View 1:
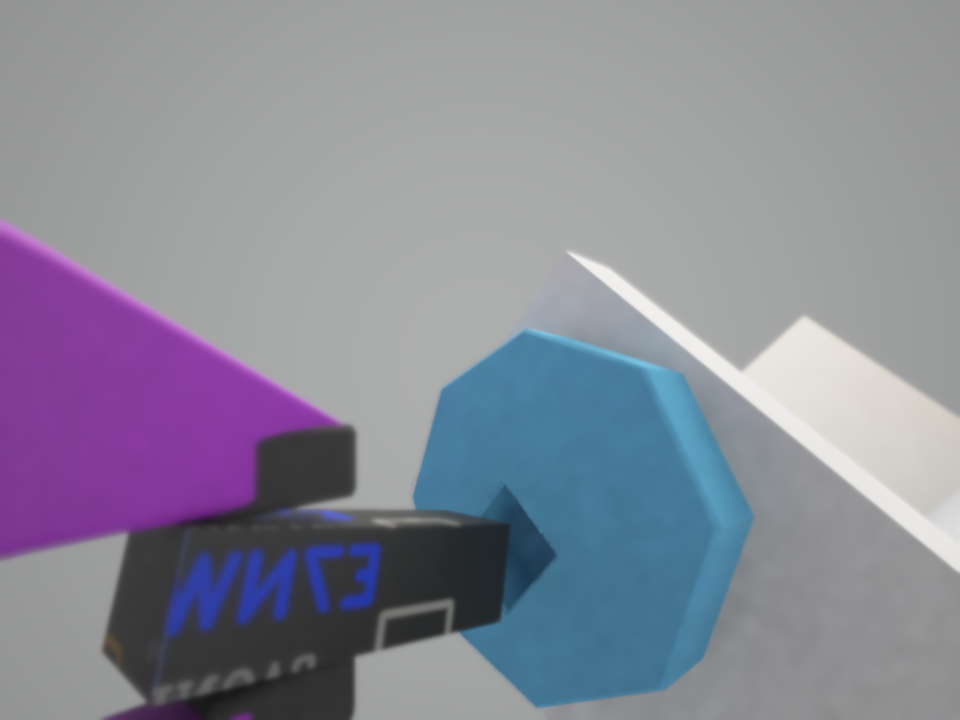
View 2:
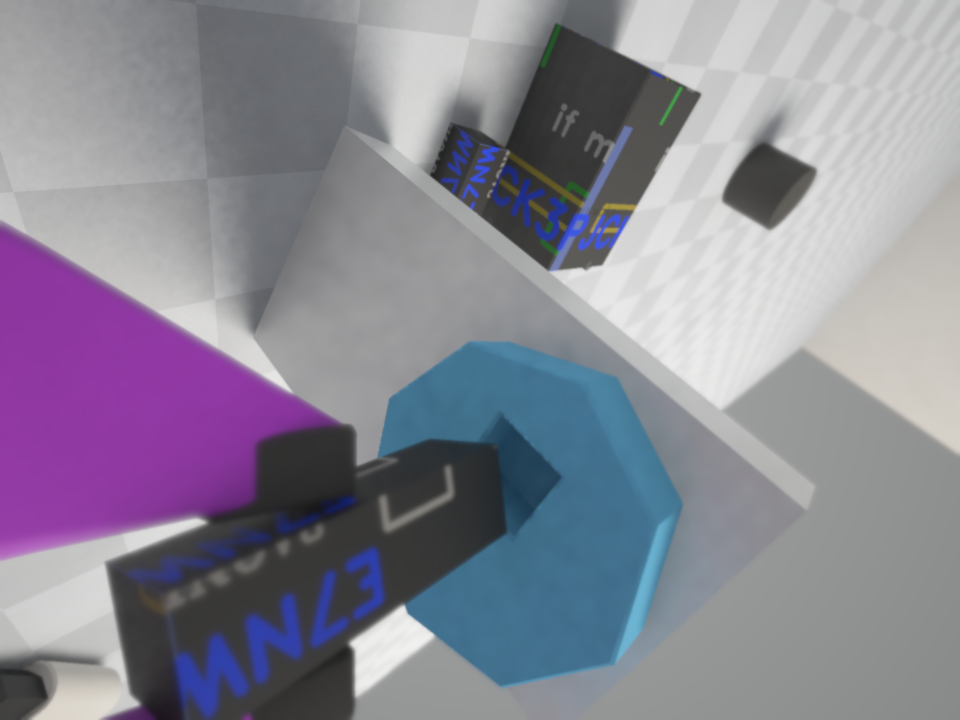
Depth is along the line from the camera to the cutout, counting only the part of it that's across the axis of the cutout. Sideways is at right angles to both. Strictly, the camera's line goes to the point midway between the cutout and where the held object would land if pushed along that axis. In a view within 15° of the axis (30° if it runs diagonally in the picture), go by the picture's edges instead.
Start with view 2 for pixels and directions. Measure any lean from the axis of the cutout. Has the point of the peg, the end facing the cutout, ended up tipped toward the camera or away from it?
Toward the camera
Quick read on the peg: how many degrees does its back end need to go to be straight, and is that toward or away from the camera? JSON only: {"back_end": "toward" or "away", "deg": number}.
{"back_end": "toward", "deg": 5}
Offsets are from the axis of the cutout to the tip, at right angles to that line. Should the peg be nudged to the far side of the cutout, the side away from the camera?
No
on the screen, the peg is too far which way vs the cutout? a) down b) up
b
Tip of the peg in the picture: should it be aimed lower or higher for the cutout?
lower
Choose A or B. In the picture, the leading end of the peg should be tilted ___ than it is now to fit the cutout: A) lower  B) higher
A
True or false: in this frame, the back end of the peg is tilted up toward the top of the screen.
False
